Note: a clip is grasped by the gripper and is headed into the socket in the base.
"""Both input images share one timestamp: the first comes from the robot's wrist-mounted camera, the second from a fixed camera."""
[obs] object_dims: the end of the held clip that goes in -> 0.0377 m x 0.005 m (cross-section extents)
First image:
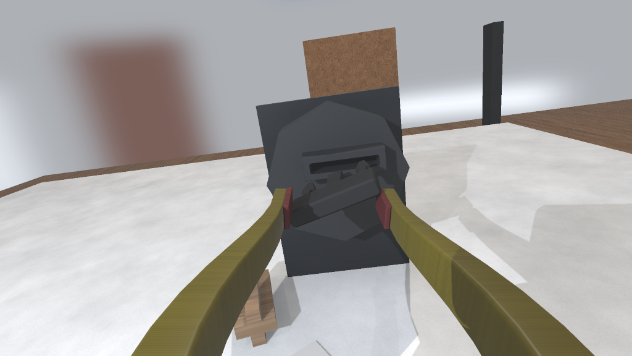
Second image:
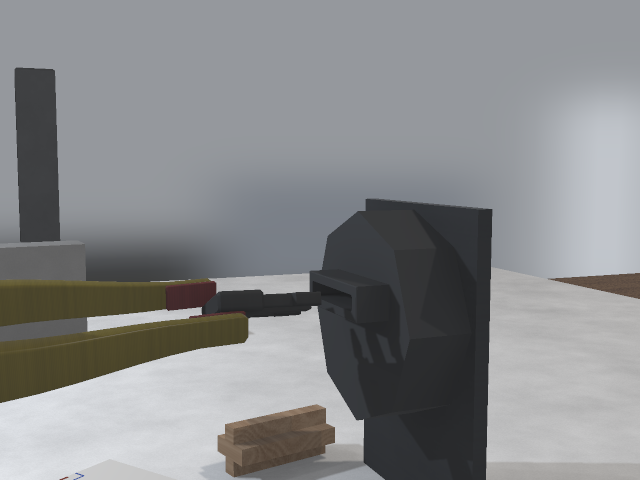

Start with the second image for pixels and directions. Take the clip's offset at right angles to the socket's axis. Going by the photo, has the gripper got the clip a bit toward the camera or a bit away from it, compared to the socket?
A bit away from the camera, 6 mm.
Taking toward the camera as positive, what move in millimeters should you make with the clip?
6 mm
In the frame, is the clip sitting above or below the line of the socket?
Below
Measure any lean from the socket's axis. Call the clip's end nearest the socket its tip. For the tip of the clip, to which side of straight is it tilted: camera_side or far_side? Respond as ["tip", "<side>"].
["tip", "camera_side"]
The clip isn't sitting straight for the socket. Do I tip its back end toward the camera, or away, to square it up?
Toward
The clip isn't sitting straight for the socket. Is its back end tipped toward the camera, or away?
Away
